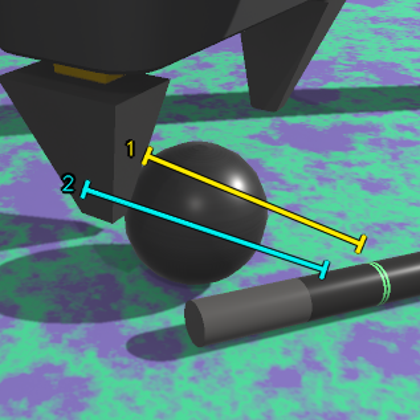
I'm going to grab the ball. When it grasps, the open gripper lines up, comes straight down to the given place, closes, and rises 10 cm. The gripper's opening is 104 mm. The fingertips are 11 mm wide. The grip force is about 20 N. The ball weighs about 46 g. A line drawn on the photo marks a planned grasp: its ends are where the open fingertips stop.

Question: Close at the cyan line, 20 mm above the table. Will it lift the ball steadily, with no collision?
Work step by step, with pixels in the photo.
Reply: Open fingertips: [85, 189] and [324, 269]
Way in: clear.
The fingers overlap it by 32 mm from their tips.
Width at the pads: 52 mm
Once gripped, the pads press on it head-on.
Weight: about 46 g
Center of mass: [194, 214], 1 mm horizontally from the middle of where it's gripped
The pads can hold that.
Answer: Yes
